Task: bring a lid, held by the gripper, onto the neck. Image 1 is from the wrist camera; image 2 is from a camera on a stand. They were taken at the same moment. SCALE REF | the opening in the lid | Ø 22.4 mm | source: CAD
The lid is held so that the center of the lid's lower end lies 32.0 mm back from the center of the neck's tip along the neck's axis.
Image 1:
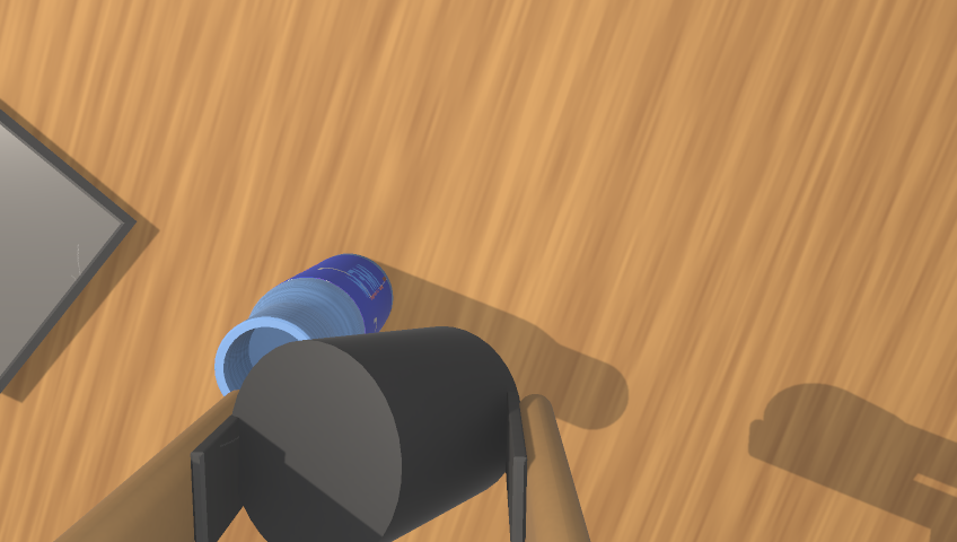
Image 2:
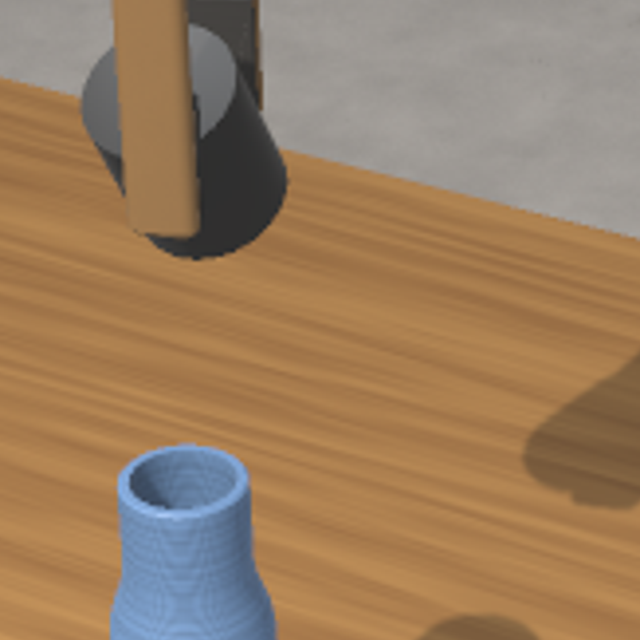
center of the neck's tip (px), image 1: [267, 370]
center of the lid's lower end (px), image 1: [445, 411]
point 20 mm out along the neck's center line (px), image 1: [231, 402]
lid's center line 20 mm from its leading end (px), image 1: [364, 436]
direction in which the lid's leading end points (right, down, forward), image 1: [0.48, 0.02, 0.88]
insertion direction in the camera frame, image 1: [0.01, -0.14, 0.99]
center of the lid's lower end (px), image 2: [212, 194]
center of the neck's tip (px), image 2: [182, 479]
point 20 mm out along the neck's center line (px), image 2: [176, 374]
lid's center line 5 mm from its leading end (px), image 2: [203, 177]
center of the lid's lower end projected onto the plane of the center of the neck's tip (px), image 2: [221, 359]
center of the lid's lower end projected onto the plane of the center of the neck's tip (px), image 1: [454, 357]
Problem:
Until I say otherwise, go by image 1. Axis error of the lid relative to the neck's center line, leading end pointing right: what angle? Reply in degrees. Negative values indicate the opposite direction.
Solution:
28
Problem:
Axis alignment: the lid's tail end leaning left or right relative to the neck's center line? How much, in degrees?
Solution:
28° left
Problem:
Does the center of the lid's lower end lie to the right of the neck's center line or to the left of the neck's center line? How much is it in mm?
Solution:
37.5 mm right
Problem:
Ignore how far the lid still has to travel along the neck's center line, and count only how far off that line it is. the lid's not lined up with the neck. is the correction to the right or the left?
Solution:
to the left
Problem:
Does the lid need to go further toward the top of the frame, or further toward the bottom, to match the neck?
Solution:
Further toward the bottom
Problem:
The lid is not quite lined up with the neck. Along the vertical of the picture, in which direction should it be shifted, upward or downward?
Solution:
Downward
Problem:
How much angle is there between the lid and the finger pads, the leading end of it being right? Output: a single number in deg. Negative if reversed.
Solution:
28
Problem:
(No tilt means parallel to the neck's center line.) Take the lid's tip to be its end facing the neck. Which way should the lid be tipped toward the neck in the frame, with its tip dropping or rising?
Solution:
rising
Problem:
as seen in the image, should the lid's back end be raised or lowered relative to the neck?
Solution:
it should be lowered.
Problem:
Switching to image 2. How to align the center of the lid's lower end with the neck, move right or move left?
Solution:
left
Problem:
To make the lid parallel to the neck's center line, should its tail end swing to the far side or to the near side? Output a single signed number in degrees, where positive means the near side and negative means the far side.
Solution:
-26
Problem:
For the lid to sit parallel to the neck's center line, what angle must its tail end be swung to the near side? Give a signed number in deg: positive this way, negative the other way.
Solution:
-26
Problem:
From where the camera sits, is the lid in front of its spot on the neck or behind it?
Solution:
behind
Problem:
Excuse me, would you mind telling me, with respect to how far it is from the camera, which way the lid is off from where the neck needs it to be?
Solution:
Too far from the camera
